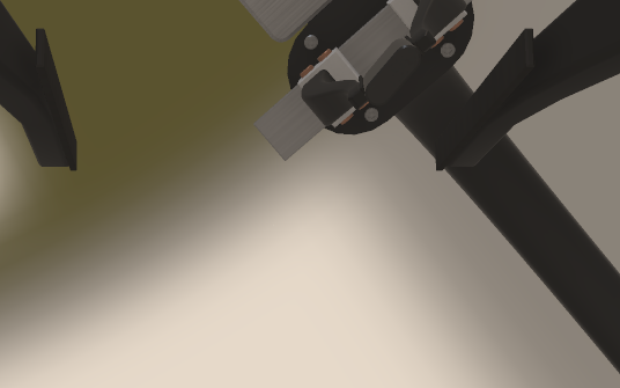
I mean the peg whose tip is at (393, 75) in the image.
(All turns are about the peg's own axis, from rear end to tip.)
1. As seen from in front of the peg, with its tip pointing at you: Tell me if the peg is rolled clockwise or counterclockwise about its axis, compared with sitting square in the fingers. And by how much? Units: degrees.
9 degrees counterclockwise
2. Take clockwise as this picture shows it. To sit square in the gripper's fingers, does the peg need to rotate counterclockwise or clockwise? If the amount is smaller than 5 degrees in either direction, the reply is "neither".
clockwise
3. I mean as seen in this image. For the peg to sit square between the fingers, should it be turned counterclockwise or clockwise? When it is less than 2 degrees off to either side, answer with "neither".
clockwise
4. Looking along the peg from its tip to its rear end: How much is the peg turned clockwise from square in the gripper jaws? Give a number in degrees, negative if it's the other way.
-9
